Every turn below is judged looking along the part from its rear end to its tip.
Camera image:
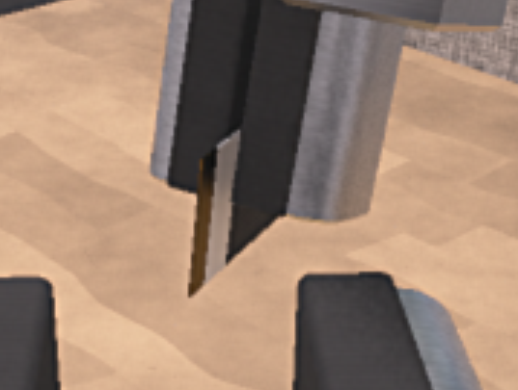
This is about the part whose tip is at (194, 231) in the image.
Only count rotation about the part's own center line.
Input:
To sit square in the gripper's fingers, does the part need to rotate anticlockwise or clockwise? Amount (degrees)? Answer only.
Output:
clockwise, 8°

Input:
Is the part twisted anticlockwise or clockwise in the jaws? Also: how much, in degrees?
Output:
anticlockwise, 8°
